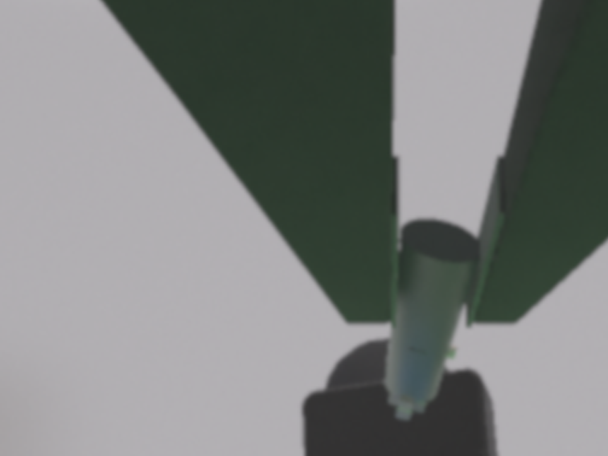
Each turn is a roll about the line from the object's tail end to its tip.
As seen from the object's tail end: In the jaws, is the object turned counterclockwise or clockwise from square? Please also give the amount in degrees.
16° clockwise

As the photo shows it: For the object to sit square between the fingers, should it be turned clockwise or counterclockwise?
counterclockwise
